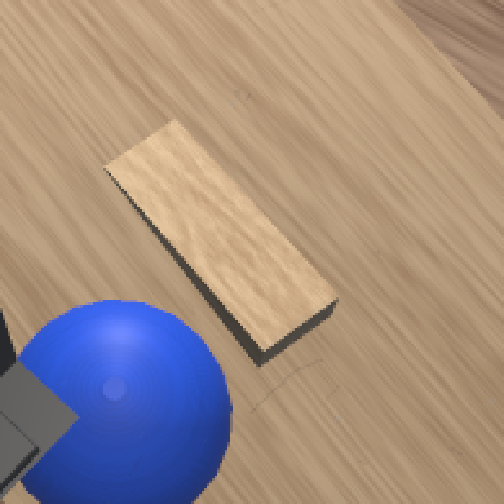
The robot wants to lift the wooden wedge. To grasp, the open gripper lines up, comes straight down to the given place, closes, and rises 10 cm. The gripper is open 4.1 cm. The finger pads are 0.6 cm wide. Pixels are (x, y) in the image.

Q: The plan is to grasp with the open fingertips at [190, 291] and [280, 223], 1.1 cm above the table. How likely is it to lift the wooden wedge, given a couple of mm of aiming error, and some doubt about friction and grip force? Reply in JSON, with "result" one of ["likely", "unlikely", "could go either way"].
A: {"result": "likely"}
